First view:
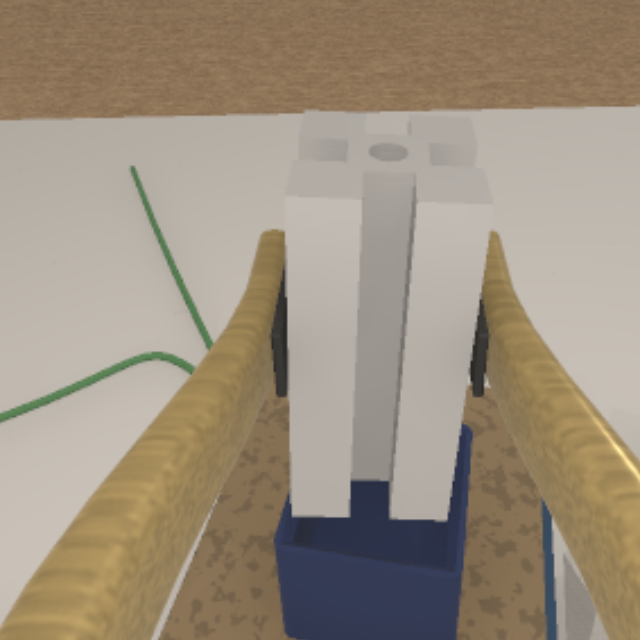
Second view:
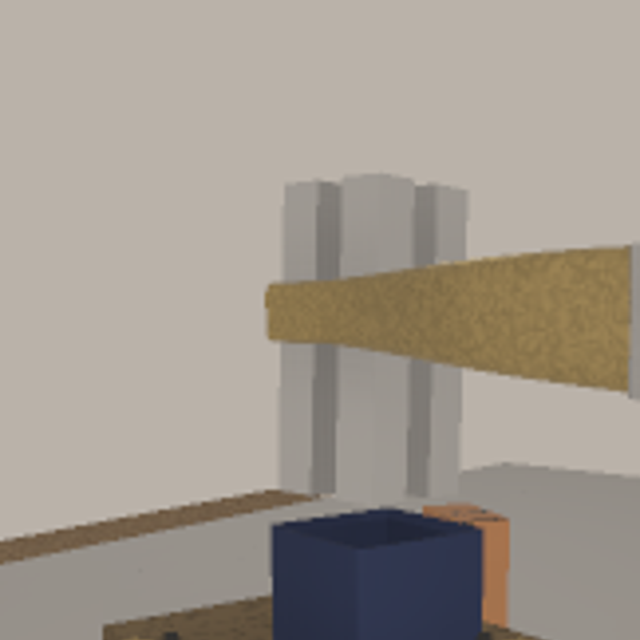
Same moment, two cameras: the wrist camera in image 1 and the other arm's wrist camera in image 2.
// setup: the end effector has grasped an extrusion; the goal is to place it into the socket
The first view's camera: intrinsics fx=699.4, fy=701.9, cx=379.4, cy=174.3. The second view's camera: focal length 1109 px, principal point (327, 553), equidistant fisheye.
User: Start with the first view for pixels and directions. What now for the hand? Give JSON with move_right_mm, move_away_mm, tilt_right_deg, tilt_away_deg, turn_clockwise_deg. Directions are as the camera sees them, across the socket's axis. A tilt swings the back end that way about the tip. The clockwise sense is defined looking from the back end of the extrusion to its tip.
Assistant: {"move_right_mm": 2.2, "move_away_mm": -0.3, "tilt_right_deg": -3, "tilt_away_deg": 0, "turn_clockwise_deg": 10}
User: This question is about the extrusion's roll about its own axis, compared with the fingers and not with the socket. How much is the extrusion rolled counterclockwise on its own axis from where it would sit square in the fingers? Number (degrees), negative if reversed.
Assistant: 0
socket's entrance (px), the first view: (380, 481)
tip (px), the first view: (370, 453)
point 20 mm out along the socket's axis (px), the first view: (381, 415)
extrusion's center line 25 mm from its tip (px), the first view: (375, 365)
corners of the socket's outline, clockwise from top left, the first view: (327, 416), (457, 434), (445, 561), (291, 535)
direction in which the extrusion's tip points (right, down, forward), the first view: [-0.05, 0.87, 0.49]
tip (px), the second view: (368, 492)
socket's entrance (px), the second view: (376, 526)
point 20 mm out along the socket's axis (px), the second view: (375, 442)
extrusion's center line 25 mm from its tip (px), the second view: (371, 385)
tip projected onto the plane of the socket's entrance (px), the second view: (368, 528)
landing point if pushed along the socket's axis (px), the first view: (370, 480)
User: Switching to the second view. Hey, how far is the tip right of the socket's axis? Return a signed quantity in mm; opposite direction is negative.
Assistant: -1.7
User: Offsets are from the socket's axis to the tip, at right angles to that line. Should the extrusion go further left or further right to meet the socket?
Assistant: right
